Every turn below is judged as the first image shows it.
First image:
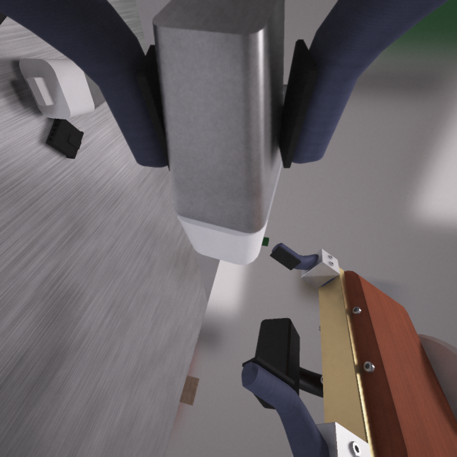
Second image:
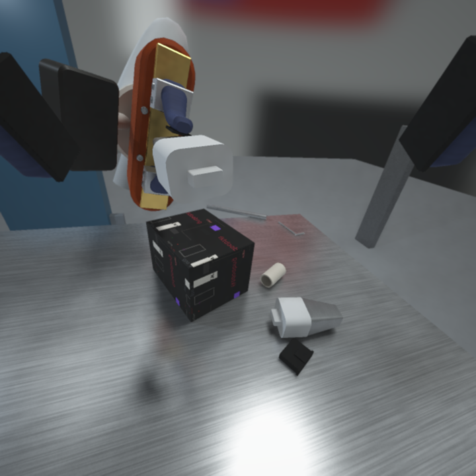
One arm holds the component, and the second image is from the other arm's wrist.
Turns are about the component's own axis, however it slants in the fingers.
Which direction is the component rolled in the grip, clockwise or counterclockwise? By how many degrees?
clockwise, 18°
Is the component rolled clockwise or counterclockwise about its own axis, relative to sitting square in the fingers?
clockwise
